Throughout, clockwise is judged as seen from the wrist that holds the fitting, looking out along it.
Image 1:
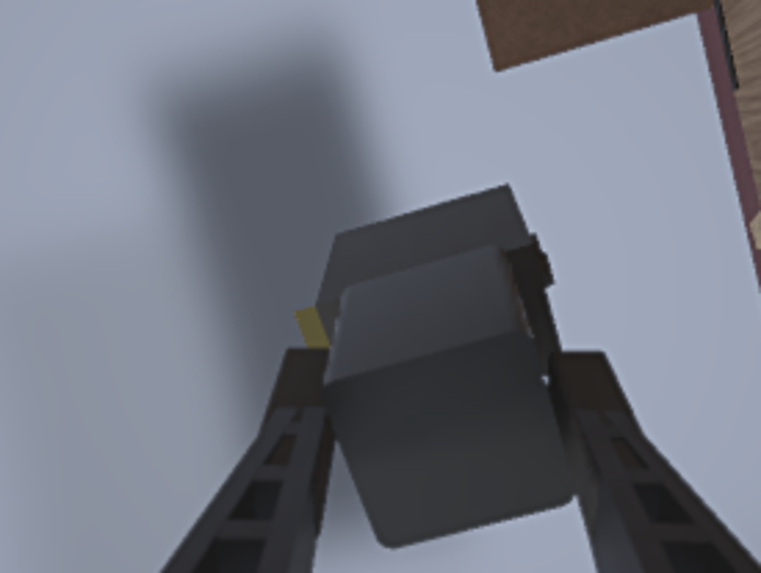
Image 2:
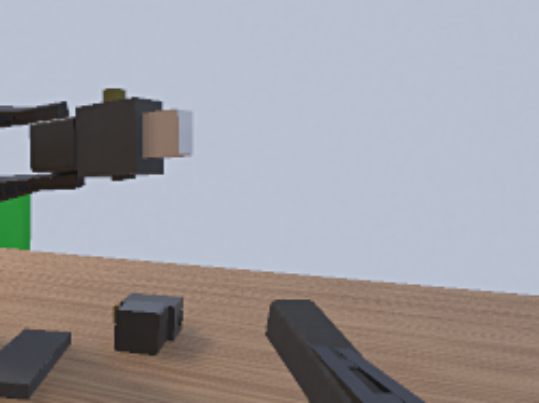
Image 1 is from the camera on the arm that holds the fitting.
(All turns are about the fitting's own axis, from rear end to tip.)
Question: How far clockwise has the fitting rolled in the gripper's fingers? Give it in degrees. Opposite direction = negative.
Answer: -18
